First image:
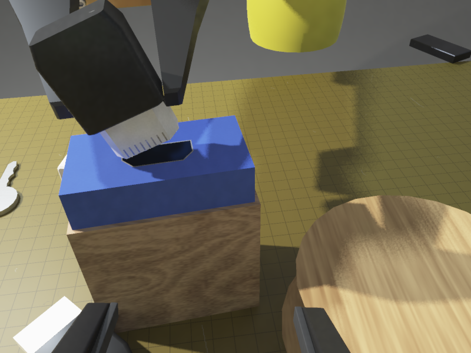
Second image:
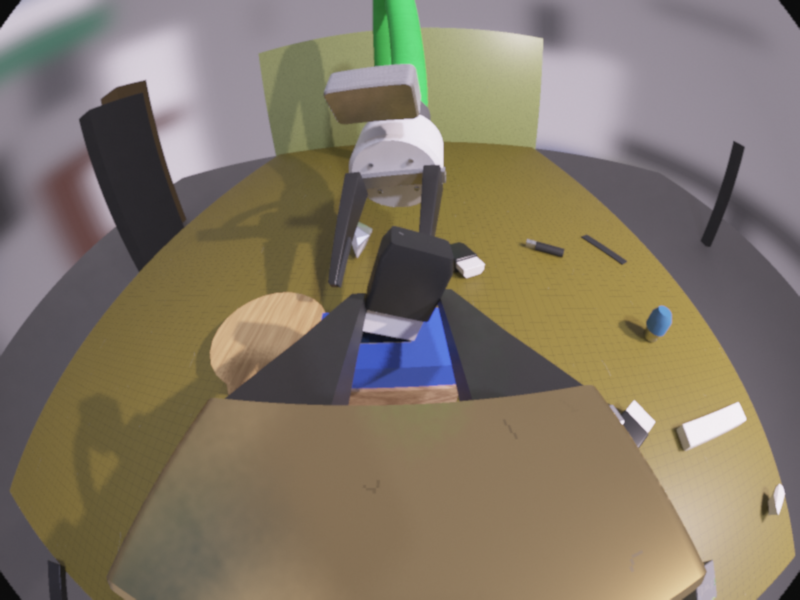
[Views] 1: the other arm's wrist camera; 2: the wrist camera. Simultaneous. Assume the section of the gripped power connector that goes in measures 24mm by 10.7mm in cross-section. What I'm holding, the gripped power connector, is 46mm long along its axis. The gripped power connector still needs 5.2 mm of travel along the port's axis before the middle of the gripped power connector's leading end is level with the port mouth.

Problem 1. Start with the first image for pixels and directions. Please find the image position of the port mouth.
[157, 153]
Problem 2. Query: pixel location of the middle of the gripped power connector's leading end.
[148, 141]
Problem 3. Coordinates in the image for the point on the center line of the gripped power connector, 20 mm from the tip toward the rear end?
[117, 95]
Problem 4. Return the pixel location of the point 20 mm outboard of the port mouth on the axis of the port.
[148, 104]
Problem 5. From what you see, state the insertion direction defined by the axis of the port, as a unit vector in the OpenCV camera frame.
[0.03, 0.78, 0.63]
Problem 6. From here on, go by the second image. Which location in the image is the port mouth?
[383, 333]
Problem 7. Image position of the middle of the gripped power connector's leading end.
[388, 327]
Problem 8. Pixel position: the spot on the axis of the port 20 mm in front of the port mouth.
[379, 301]
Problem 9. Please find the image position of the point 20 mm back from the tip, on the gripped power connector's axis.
[401, 294]
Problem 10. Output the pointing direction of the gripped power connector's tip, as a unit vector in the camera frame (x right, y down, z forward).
[-0.29, 0.72, 0.63]
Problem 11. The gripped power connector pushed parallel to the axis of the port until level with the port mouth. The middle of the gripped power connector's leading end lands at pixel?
[389, 334]
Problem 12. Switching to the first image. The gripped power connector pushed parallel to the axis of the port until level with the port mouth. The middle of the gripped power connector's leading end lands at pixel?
[150, 153]
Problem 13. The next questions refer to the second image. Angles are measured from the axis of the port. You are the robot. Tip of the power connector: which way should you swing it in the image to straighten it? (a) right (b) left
a
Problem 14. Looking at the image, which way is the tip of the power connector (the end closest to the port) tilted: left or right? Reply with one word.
left
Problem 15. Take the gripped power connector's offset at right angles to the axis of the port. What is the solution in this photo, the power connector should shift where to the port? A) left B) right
A
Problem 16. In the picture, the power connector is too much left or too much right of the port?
Too much right
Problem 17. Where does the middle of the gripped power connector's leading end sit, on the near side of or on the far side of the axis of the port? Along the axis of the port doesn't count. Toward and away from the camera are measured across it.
Near side
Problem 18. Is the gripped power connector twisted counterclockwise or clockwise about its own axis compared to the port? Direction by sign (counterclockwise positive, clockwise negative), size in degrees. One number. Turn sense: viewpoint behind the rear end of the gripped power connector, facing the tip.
0.0
